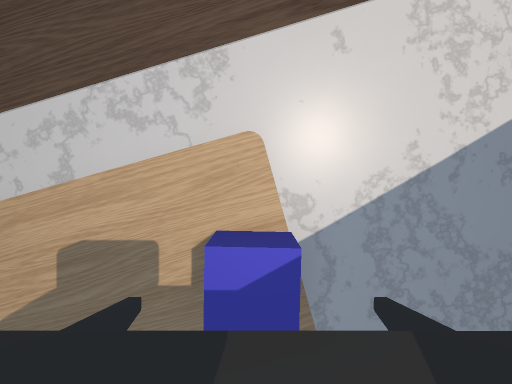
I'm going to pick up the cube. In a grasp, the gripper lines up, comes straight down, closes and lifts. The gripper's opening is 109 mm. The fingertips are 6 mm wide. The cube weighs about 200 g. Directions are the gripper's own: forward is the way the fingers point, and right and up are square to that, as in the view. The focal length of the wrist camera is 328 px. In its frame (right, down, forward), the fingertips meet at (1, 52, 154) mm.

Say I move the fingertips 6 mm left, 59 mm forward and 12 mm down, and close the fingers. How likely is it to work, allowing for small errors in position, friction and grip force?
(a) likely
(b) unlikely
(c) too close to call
a

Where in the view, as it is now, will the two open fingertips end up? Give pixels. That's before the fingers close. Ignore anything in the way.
(164, 286) and (331, 287)

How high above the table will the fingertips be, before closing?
53 mm

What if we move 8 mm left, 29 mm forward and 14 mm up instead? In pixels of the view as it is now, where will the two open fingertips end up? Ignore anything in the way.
(145, 257) and (341, 257)

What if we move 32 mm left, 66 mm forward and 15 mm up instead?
(128, 242) and (291, 242)

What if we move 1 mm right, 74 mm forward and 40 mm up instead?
(179, 204) and (337, 204)

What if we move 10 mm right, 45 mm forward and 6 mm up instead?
(184, 264) and (364, 264)

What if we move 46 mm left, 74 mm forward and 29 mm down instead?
(113, 302) and (269, 302)

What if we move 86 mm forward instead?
(182, 257) and (331, 257)

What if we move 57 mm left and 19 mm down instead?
(20, 342) and (251, 343)
